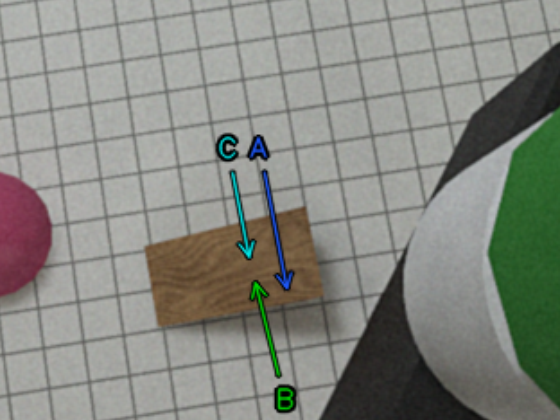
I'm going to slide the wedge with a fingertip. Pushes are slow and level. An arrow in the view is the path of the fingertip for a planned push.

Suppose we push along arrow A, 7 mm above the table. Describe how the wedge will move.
It slides, and turns clockwise by about 55° (seen from above).
